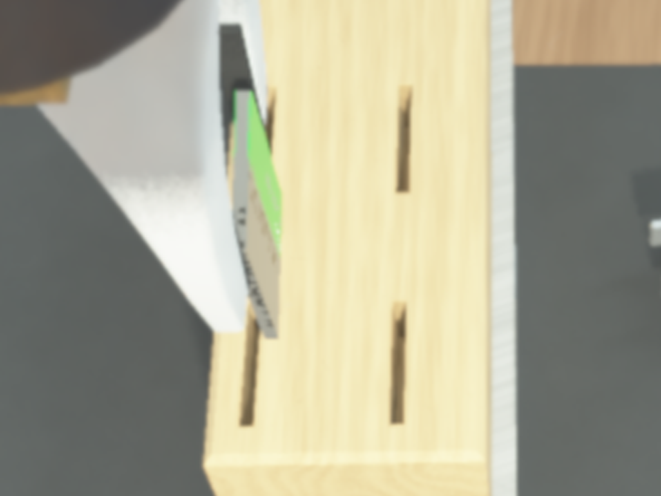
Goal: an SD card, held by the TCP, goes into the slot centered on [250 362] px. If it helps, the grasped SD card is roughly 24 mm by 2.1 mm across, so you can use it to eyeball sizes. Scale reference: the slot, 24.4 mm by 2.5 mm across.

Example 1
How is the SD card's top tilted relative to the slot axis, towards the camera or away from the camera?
Towards
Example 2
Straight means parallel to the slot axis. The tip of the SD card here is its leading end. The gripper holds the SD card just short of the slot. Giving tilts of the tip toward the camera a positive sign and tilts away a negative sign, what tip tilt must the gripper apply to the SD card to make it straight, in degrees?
+9°
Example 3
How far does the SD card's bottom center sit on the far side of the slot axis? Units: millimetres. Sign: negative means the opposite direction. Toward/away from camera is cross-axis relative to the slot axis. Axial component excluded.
-3.9
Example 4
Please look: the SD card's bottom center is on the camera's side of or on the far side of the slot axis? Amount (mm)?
Camera's side, 3.9 mm
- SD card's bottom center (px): (274, 267)
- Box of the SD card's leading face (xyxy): [265, 195, 283, 340]
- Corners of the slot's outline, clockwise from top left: (247, 301), (261, 301), (253, 426), (238, 426)
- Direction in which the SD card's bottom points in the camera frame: [-0.04, 0.28, 0.96]
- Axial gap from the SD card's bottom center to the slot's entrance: 31.3 mm
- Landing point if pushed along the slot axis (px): (302, 369)
